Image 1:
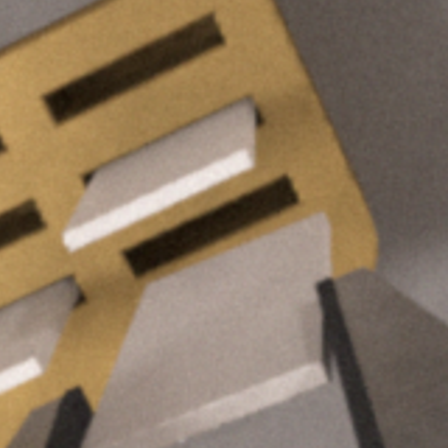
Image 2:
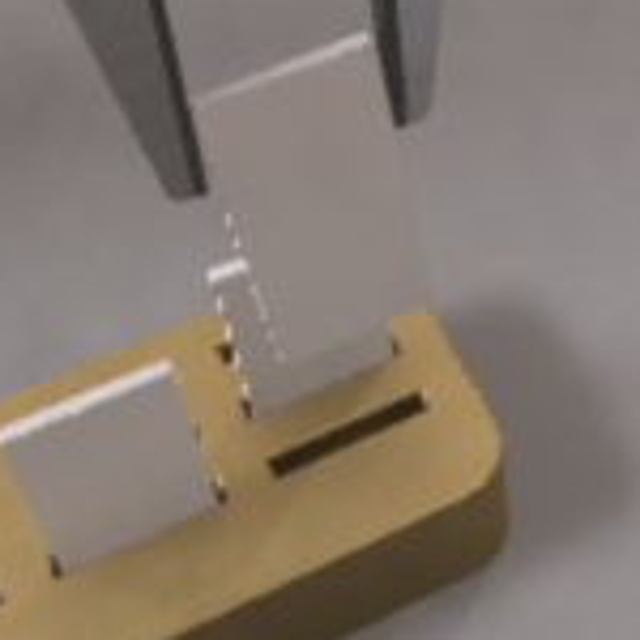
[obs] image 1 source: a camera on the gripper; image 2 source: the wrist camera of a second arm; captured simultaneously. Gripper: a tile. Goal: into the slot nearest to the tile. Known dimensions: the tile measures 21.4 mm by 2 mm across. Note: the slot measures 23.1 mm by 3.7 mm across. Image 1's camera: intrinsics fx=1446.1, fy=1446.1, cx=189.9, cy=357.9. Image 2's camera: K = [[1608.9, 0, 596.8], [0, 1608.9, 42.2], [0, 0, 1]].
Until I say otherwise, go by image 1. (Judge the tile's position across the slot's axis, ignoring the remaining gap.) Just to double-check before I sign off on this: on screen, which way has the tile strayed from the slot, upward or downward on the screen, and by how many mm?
Upward, 2 mm

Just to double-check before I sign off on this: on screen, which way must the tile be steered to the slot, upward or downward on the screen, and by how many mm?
Downward, 2 mm

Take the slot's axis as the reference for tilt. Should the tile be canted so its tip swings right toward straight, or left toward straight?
Left

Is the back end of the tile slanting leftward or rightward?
It slants leftward.

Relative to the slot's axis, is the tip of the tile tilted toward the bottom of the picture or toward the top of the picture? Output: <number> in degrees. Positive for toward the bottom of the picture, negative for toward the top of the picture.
-1

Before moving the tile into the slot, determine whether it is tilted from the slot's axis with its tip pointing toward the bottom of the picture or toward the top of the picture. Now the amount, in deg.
1 degree up

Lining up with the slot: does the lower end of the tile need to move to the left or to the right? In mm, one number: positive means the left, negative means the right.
4

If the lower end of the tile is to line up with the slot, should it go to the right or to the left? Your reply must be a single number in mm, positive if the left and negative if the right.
4
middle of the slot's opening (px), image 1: (210, 228)
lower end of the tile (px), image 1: (237, 255)
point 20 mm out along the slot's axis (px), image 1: (204, 269)
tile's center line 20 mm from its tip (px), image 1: (226, 311)
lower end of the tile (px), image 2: (357, 329)
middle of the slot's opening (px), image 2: (349, 431)
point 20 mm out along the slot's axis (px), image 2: (329, 344)
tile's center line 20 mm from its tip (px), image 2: (329, 233)
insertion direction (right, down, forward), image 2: [0.03, 0.73, 0.68]
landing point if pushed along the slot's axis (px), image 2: (376, 419)
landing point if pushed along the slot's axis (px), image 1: (240, 214)

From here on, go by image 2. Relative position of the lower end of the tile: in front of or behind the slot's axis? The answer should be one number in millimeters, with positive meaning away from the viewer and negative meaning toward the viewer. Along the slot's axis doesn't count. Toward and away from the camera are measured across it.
1
